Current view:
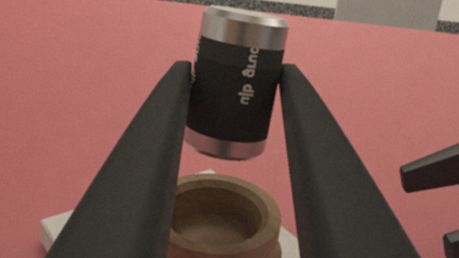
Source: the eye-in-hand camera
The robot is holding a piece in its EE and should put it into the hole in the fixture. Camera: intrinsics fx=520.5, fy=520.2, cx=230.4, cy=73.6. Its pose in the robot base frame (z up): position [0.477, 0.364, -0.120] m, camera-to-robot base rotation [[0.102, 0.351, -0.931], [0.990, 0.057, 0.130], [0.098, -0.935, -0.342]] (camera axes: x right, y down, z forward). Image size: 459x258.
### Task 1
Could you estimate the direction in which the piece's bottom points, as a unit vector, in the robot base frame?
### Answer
[0.15, -0.10, -0.98]
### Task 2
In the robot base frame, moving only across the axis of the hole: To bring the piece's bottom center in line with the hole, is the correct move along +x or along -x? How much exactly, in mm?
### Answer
12 mm +x
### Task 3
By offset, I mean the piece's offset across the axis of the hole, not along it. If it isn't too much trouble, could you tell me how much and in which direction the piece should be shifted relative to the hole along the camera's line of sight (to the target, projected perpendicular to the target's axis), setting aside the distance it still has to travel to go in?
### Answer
13 mm toward the camera
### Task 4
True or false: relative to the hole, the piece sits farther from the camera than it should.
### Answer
True
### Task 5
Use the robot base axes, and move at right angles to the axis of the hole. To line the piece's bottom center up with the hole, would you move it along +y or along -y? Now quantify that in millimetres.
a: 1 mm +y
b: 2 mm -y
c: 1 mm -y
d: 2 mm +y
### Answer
b
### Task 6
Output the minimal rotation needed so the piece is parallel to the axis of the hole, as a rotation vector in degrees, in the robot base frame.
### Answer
[6, 9, 0]
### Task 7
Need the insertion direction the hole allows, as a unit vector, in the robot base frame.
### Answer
[0.00, 0.00, -1.00]
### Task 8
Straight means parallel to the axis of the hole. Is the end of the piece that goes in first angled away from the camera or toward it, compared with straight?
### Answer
toward
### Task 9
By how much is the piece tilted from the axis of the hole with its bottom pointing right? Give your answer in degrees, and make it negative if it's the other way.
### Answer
-4
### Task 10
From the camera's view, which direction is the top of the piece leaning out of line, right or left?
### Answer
Right
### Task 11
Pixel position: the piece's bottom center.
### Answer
x=222, y=147
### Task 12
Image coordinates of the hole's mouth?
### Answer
x=214, y=208
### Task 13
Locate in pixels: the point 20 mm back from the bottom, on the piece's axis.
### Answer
x=233, y=90
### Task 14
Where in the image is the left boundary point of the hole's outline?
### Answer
x=166, y=203
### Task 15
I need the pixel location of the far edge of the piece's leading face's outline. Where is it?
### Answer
x=223, y=136
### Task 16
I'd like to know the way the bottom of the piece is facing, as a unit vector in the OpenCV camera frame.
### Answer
[-0.18, 0.97, 0.18]
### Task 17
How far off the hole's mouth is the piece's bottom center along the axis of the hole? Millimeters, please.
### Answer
16 mm
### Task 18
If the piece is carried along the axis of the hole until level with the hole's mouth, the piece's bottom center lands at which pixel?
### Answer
x=218, y=187
